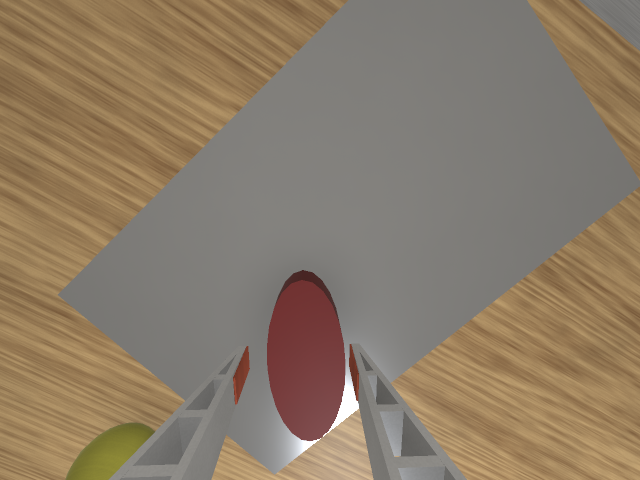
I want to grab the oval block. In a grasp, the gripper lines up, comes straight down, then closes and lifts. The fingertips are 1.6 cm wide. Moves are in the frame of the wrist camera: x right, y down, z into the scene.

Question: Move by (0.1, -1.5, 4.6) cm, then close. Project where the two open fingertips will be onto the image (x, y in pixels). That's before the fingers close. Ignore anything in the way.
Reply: (266, 311) and (343, 309)

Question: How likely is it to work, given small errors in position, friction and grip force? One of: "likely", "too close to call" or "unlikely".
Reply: likely

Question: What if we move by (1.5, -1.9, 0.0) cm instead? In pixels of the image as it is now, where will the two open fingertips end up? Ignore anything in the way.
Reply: (273, 325) and (373, 323)

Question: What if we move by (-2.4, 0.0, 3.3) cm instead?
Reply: (228, 336) and (311, 334)
